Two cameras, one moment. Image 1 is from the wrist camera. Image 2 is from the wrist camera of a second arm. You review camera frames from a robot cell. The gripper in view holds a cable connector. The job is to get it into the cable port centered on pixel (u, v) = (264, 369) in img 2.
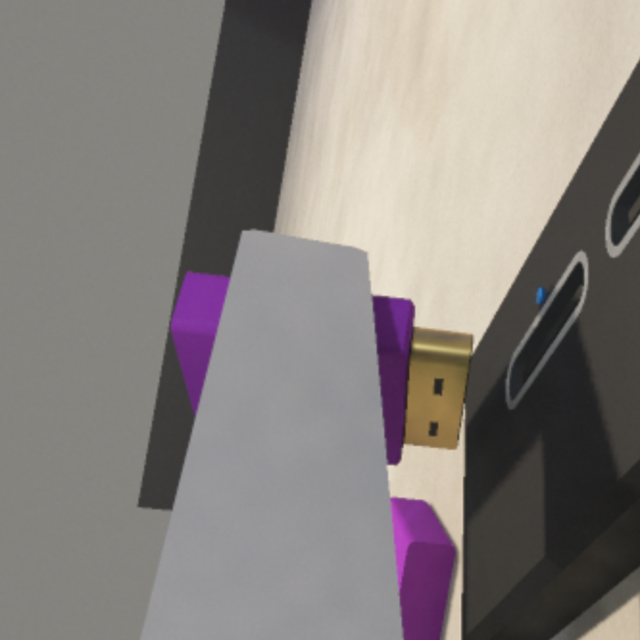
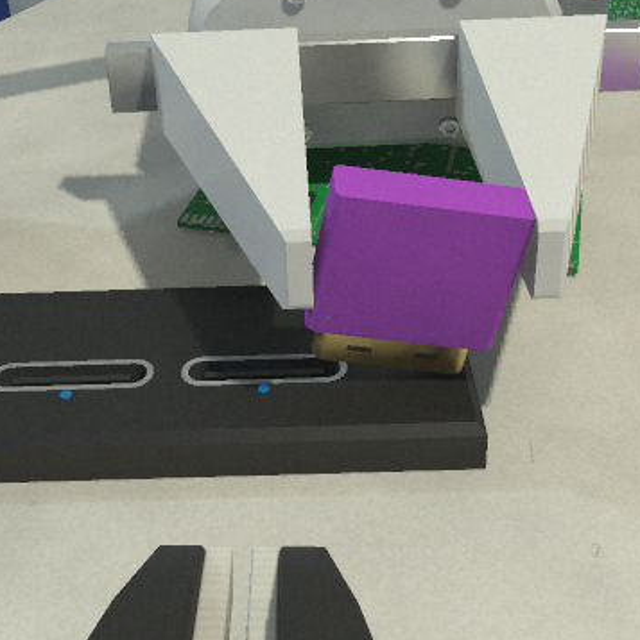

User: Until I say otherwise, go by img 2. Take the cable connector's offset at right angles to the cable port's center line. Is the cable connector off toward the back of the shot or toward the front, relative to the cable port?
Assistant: Toward the front
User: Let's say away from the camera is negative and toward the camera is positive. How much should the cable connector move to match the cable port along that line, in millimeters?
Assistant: -2 mm
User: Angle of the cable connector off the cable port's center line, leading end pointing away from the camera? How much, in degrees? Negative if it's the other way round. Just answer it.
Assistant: 5
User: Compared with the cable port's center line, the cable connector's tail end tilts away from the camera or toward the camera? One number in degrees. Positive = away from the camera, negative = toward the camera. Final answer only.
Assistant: -5
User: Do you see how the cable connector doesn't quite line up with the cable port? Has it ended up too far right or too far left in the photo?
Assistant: It's ended up too far right.
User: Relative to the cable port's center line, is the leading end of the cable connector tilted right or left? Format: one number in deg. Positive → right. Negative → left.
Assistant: -11
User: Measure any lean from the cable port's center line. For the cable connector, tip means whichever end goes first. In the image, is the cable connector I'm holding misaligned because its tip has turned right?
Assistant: No
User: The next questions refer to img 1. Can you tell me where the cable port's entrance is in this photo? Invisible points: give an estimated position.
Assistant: [543, 335]
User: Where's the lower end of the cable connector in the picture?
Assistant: [465, 395]
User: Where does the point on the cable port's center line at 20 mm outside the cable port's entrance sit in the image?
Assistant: [374, 309]
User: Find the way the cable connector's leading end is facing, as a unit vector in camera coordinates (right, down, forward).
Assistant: [0.99, 0.12, 0.06]
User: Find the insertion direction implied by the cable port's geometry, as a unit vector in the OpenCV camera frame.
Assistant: [0.95, 0.16, 0.26]
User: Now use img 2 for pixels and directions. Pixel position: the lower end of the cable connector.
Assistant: [387, 358]
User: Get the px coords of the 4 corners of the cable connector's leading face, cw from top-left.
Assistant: [312, 340], [458, 356], [462, 376], [313, 360]
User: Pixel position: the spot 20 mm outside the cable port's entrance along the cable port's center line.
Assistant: [258, 275]
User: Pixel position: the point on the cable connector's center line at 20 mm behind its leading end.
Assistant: [412, 268]
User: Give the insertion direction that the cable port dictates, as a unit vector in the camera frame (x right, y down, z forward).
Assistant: [0.04, 0.89, 0.46]
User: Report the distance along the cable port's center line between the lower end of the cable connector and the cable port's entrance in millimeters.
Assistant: 4 mm
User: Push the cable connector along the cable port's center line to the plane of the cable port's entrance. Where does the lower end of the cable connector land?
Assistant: [386, 374]
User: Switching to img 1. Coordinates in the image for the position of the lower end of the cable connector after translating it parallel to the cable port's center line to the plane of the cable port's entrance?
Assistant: [491, 399]
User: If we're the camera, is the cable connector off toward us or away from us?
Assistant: away from us
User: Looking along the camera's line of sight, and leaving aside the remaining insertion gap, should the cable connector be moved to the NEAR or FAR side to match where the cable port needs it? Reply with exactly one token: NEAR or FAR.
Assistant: NEAR
